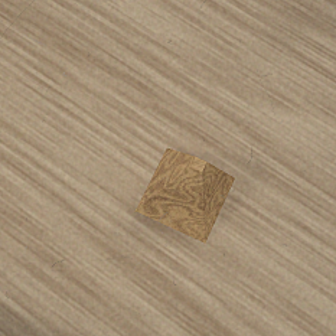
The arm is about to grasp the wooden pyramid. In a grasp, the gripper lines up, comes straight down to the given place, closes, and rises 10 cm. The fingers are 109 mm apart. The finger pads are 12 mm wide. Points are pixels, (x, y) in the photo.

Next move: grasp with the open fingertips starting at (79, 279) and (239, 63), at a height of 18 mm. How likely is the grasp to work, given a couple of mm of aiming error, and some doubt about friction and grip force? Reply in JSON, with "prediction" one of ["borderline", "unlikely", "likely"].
{"prediction": "borderline"}
